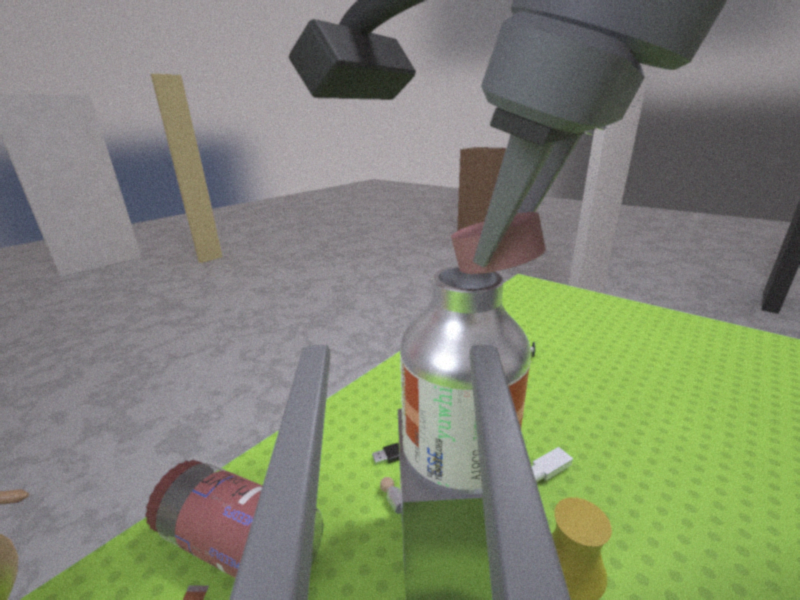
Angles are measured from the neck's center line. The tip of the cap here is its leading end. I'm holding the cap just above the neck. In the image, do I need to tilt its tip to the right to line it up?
No
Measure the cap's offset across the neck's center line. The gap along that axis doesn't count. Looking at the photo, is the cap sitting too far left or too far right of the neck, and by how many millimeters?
Too far right, 16 mm
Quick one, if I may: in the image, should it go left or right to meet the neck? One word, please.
left
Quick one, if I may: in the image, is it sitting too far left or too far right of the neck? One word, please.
right
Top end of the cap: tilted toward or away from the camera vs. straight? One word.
away
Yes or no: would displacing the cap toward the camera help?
Yes
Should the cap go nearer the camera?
Yes
